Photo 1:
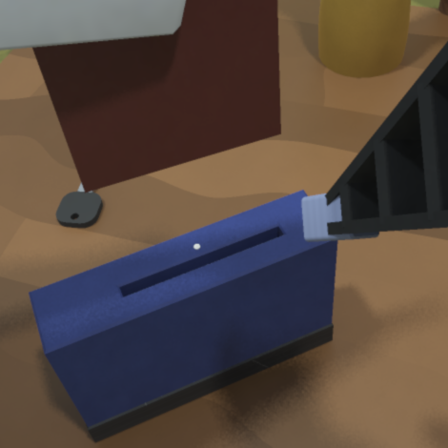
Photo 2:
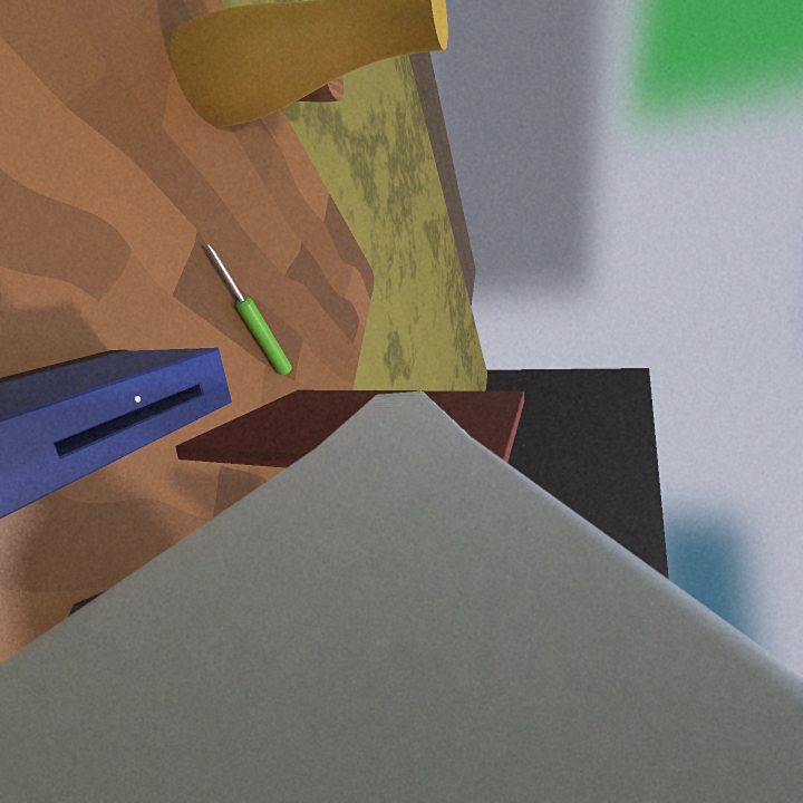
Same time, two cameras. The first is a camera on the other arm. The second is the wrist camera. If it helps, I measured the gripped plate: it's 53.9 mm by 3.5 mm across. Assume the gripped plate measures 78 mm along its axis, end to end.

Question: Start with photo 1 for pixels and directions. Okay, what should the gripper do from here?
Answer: Twist the gripped plate 4° anticlockwise, as seen from its back end. Then guide it straight in.
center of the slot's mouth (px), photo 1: (203, 259)
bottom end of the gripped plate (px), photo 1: (183, 158)
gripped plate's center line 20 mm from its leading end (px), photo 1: (172, 98)
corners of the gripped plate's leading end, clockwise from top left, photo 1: (82, 184), (276, 126), (281, 134), (85, 193)
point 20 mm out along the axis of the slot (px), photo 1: (195, 217)
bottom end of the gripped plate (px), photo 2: (248, 418)
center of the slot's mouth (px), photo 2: (141, 414)
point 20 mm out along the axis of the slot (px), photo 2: (187, 416)
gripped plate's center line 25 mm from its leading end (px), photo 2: (321, 420)
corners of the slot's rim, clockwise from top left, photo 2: (55, 443), (200, 384), (203, 394), (60, 456)
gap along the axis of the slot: 44 mm
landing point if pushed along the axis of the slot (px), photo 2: (141, 414)
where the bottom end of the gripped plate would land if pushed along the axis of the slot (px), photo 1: (202, 259)

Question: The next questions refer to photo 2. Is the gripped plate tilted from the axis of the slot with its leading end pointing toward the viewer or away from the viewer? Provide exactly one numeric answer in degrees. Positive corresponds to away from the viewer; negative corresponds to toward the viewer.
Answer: 0
